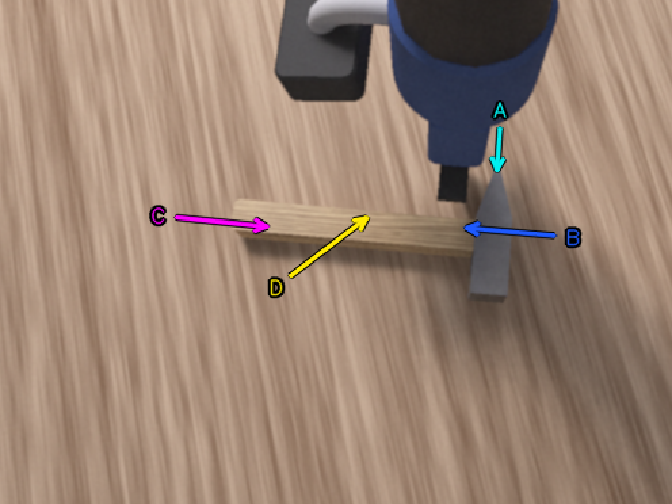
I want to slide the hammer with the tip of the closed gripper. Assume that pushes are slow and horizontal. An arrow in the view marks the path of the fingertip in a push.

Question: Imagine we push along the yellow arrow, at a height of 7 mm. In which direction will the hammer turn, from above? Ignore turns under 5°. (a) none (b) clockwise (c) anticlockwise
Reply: b
